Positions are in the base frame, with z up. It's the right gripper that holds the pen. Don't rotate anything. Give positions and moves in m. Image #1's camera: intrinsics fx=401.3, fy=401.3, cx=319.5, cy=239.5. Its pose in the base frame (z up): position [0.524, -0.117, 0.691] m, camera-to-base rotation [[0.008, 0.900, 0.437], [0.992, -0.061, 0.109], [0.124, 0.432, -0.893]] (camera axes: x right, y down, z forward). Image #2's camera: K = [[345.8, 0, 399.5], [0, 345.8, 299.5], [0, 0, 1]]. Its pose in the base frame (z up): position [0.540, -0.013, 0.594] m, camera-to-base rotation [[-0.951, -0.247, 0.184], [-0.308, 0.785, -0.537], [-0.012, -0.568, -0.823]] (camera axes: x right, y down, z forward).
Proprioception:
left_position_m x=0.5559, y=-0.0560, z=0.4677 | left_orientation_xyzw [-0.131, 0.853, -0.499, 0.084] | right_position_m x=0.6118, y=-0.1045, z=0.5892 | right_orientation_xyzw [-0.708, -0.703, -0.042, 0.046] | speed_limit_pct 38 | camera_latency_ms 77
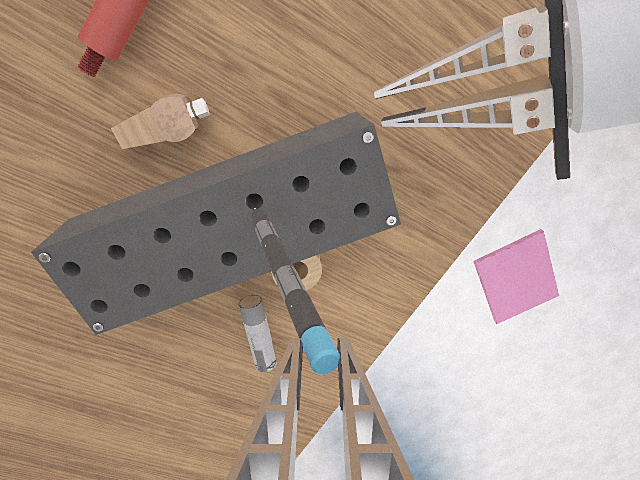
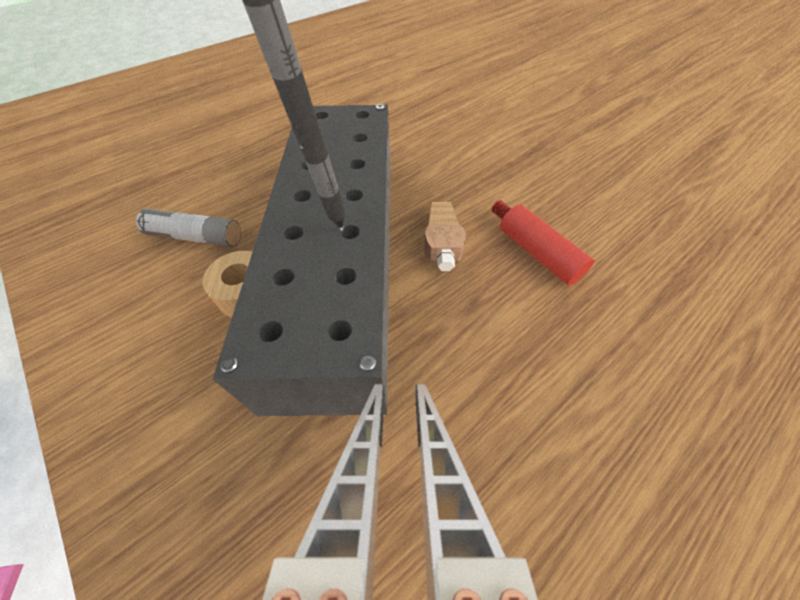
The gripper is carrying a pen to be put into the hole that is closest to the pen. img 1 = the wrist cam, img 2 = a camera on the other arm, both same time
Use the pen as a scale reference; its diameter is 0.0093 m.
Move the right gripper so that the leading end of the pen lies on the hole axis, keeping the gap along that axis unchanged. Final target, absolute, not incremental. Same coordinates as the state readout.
x=0.6073, y=-0.1046, z=0.5892
